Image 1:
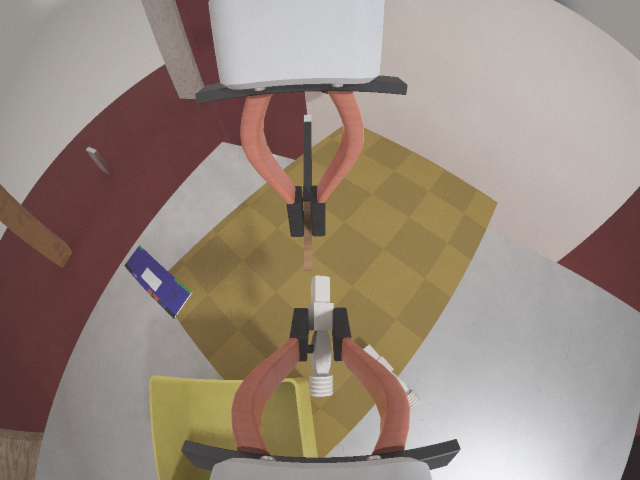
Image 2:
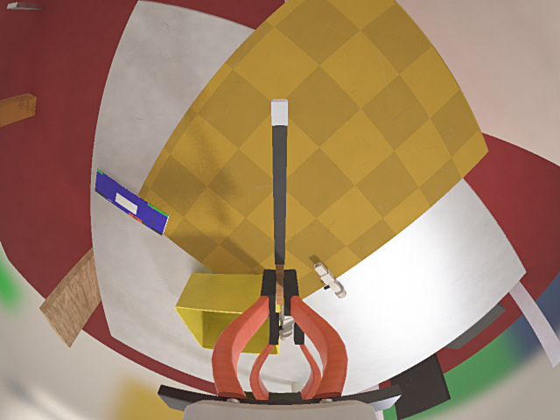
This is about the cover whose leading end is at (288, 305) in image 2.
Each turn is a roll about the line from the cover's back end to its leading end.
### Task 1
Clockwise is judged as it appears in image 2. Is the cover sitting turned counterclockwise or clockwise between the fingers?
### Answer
counterclockwise
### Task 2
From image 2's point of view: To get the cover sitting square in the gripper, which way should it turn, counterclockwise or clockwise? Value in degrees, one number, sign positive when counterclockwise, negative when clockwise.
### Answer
-22
